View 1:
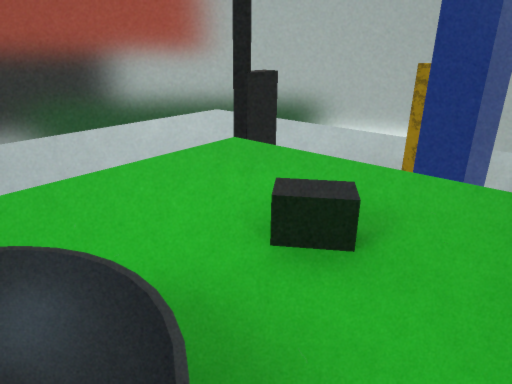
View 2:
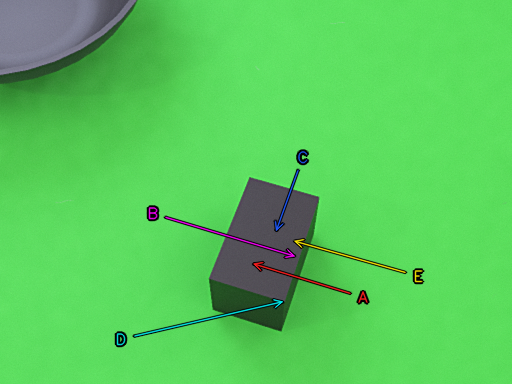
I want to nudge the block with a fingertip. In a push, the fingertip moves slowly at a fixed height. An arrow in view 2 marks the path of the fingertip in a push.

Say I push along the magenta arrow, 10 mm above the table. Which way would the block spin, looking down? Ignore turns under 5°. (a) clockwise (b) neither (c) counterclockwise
a
